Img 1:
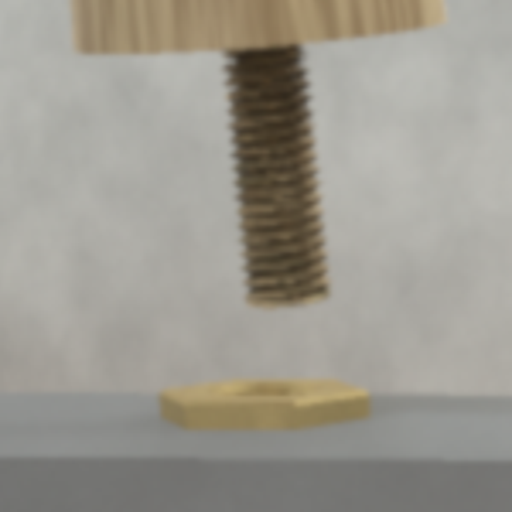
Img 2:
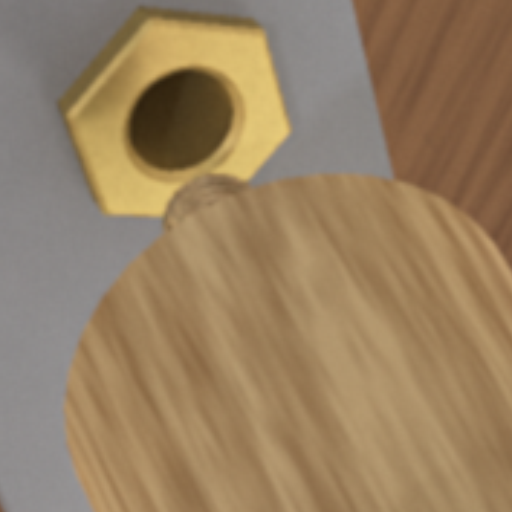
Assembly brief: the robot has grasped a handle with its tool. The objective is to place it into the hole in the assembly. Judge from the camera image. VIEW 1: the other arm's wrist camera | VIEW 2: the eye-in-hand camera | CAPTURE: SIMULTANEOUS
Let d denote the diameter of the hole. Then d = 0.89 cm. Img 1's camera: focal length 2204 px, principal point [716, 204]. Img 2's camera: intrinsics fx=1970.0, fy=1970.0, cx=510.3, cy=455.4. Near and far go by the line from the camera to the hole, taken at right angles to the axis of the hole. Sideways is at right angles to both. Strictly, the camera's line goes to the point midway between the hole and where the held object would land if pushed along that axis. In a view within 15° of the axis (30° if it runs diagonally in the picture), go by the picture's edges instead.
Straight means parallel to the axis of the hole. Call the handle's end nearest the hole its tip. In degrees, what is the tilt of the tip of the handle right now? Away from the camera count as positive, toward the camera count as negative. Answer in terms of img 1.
+6°

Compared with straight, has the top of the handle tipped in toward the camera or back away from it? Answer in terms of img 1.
It has tipped 6 degrees in toward the camera.

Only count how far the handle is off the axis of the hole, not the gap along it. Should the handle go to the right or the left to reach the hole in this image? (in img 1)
The left

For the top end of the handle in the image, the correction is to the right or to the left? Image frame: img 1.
right

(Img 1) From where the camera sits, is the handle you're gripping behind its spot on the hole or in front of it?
In front
